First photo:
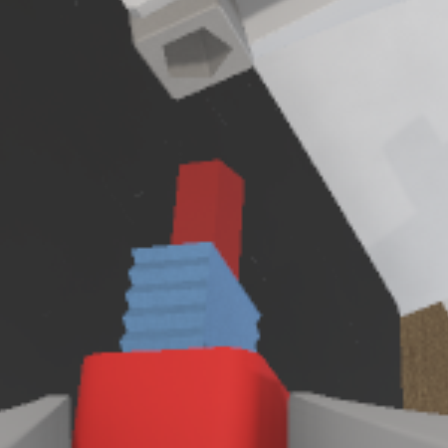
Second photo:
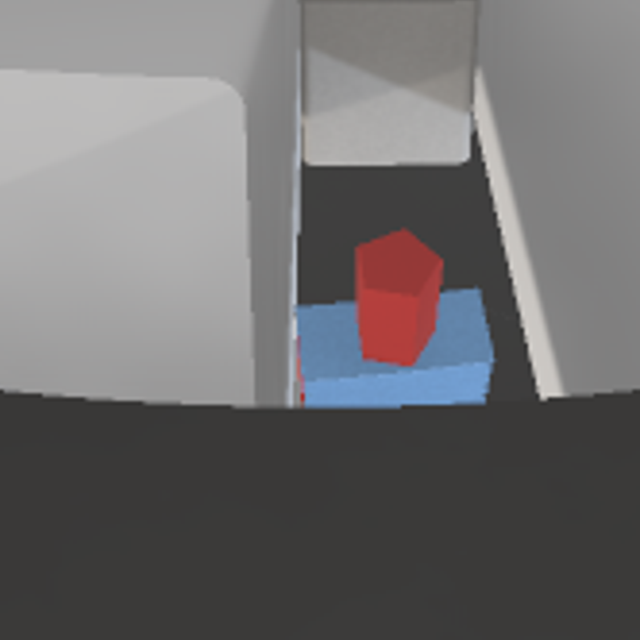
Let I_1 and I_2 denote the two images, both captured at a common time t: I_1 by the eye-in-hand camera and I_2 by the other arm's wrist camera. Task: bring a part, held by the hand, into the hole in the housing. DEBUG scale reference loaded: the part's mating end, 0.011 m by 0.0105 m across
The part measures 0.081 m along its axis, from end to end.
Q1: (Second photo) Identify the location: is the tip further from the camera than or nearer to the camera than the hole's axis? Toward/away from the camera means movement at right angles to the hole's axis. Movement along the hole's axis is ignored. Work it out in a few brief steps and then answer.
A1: The second photo: tip at [397, 263], hole at [383, 120]
The first photo: tip at [208, 176], hole at [196, 55]
Let g be the gap along the axis, d the offset away from the second photo's camera, and s the offset to the right in the second photo
s ≈ 2.2 mm
In the second photo it looks 18.5 mm out along the axis: 0.8 g - 0.6 d + 0.01 s = 18.5
In the first photo it looks -2.4 mm across the axis (right is positive): -0.94 d + 0.33 s = -2.4
Solving: g = 25.6 mm, d = 3.3 mm
So: Further

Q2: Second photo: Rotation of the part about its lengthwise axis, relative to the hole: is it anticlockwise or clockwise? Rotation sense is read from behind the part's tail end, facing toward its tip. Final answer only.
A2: Clockwise

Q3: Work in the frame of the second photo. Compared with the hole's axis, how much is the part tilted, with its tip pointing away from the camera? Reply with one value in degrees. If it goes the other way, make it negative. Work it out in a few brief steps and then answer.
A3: Tip at [397, 263]
30 mm back along its center line: [392, 366]
If it were straight, that would be at [391, 410]
The difference has a component of 39.1 px further from the camera
At about 5.07 px/mm, that's 39.1 / 5.07 = 7.7 mm
Its tail end leans asin(7.7 / 30) = 15° that way, so its tip points nearer to the camera
So: -15
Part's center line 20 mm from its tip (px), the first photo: [199, 286]
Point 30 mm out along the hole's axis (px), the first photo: [225, 183]
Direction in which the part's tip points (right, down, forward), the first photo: [0.09, -0.85, 0.52]
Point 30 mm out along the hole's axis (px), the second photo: [378, 306]
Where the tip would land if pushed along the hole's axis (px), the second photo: [403, 103]
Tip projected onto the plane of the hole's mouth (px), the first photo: [185, 70]

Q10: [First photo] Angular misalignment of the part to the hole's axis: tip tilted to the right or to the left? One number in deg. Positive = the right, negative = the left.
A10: 14

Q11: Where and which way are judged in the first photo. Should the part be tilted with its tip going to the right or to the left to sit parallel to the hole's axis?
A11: Left
